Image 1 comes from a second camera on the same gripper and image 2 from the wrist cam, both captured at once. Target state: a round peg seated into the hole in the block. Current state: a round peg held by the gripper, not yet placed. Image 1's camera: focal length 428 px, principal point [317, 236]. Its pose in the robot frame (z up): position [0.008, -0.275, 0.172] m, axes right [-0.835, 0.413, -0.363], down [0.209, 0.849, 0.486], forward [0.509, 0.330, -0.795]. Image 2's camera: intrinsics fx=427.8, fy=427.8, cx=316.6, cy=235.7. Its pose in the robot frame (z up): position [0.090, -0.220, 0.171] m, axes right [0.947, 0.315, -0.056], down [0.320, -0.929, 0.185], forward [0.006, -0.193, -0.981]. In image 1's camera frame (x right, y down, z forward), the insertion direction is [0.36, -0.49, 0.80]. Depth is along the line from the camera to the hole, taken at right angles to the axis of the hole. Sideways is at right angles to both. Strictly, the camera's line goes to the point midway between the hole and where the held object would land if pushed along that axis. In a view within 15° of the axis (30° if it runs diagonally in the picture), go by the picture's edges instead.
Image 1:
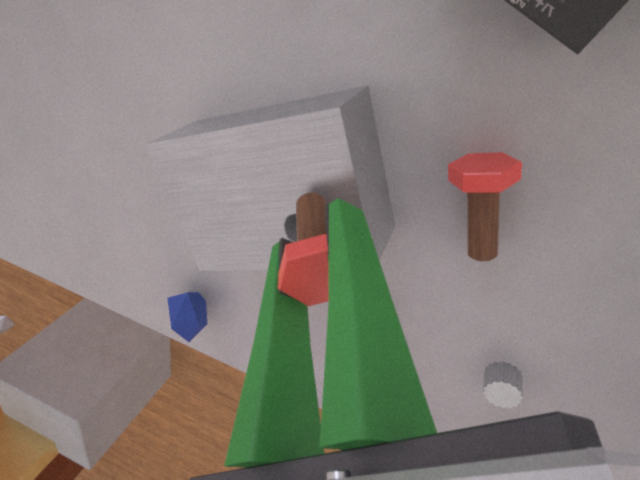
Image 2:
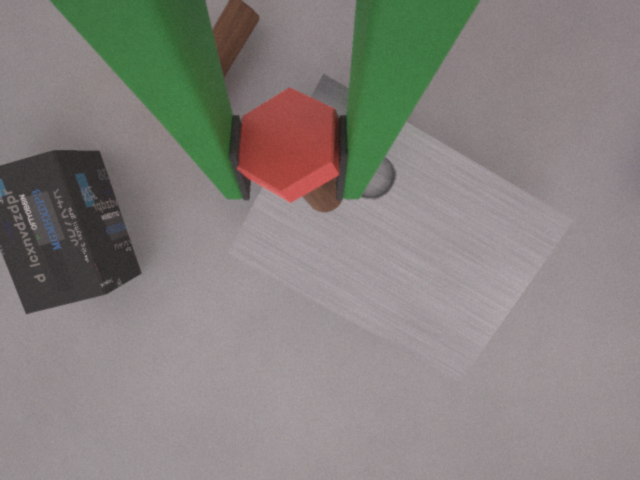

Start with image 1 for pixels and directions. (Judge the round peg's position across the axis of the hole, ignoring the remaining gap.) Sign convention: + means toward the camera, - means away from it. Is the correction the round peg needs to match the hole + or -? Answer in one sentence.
The correction is -.
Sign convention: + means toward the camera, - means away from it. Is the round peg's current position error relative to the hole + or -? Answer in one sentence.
The error is +.
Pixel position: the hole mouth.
[299, 230]
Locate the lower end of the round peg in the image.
[311, 204]
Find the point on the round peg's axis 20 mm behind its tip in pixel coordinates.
[314, 238]
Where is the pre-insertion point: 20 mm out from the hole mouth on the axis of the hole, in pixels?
[278, 255]
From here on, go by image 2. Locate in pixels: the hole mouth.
[372, 176]
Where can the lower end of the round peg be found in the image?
[325, 194]
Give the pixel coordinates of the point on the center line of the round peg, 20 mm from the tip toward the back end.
[308, 171]
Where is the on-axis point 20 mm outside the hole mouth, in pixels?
[377, 179]
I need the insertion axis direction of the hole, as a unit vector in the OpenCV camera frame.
[0.06, -0.19, 0.98]
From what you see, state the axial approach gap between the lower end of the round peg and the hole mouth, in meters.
0.0027
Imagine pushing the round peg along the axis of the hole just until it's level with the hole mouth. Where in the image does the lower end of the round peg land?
[326, 194]
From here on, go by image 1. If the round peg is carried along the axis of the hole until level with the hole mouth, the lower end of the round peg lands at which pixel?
[313, 201]
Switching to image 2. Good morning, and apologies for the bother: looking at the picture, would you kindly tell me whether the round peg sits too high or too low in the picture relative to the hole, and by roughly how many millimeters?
Too low, by 5.6 mm
